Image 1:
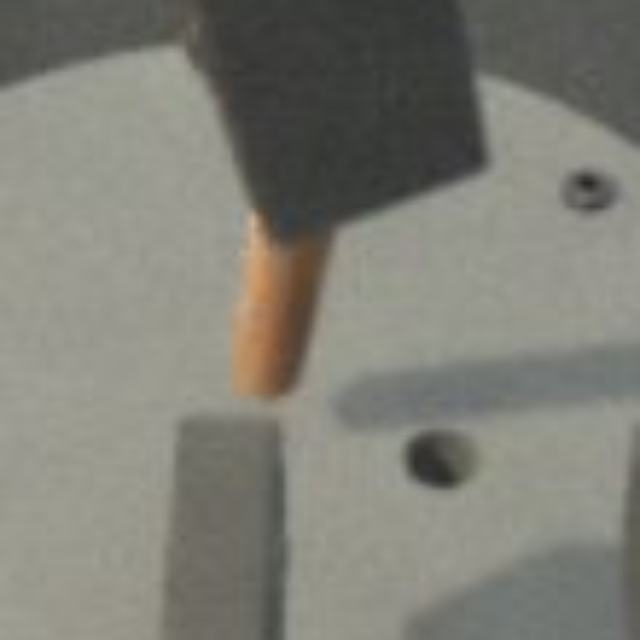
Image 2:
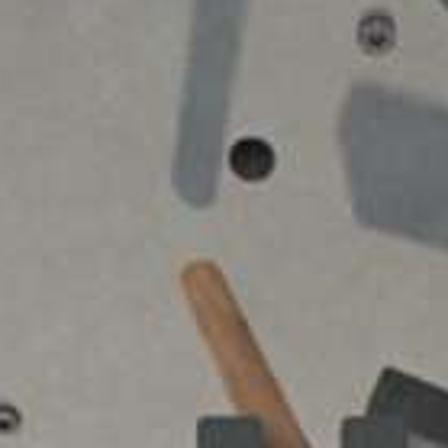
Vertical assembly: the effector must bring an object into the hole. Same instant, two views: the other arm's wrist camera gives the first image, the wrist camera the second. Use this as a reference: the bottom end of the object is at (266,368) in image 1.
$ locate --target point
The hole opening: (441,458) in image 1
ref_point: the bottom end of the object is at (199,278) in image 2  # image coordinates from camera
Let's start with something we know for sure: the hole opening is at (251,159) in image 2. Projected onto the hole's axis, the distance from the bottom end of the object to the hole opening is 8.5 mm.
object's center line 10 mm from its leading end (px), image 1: (278,308)
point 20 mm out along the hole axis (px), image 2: (235,225)
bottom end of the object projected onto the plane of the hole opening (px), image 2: (207,249)
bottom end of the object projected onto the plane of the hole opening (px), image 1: (267,443)
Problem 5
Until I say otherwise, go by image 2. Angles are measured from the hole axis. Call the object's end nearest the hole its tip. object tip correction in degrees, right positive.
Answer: 18.0
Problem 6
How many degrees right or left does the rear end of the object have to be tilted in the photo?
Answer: 18.0° left.
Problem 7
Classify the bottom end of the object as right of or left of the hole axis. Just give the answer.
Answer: left
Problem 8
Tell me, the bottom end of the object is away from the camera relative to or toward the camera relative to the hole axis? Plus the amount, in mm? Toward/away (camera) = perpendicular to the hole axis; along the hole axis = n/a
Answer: away, 13.0 mm
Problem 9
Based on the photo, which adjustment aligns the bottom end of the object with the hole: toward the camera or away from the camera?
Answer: toward
